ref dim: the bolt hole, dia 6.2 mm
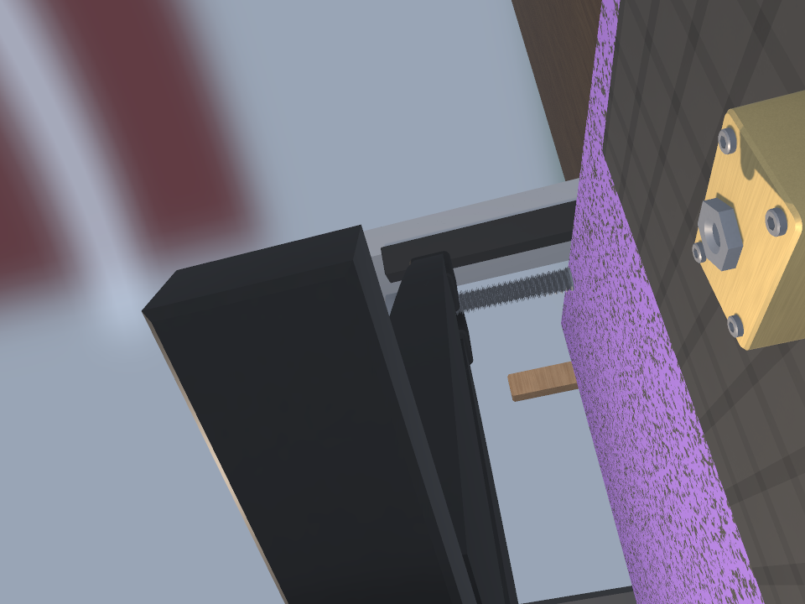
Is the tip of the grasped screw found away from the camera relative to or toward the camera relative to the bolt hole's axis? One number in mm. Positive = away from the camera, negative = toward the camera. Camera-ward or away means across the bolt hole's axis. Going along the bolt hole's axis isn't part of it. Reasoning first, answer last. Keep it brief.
Leading end at (571, 278), bolt hole at (712, 235)
Gap along the axis ≈ 35.2 mm
Pushed straight in, it lands at (726, 243)
Its miss has a component of 12.5 px toward the camera
Scale that way ≈ 1.62 px/mm
Offset = 12.5 / 1.62 = 7.7 mm
Final answer: -7.7

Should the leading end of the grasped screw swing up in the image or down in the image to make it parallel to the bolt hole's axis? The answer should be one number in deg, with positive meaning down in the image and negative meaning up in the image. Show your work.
Leading end at (571, 278)
20 mm back along its center line: (487, 296)
If it were straight, that would be at (487, 297)
The difference has a component of 0.9 px up in the image
At about 4.2 px/mm, that's 0.9 / 4.2 = 0.2 mm
Its tail end leans asin(0.2 / 20) = 1° that way, so its leading end points down in the image
Final answer: -1

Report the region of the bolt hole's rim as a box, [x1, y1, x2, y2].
[706, 223, 717, 248]

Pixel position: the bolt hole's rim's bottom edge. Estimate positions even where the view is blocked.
(715, 248)

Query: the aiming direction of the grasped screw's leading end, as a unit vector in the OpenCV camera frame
[0.97, -0.21, -0.14]
